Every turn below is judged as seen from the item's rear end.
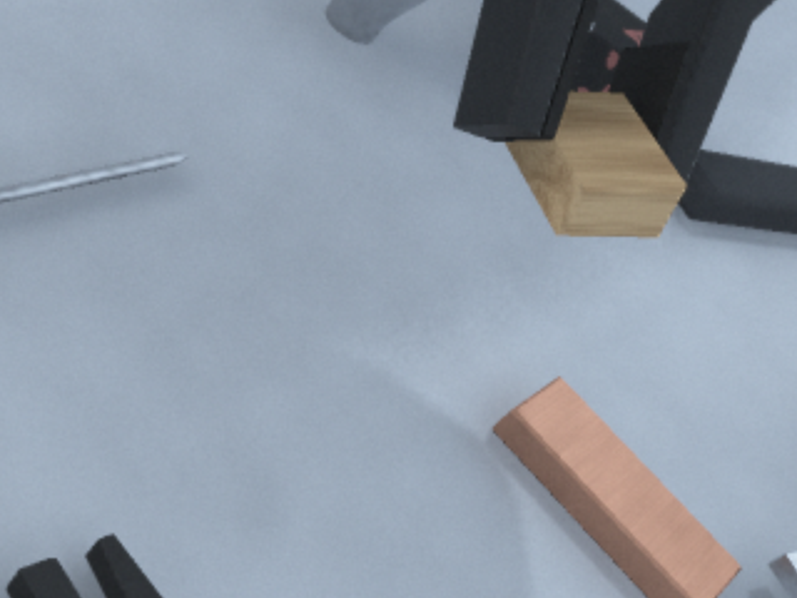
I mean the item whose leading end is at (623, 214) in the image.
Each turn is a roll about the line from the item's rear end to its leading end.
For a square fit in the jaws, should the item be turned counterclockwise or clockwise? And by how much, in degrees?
18° counterclockwise
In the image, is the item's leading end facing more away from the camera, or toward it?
Toward
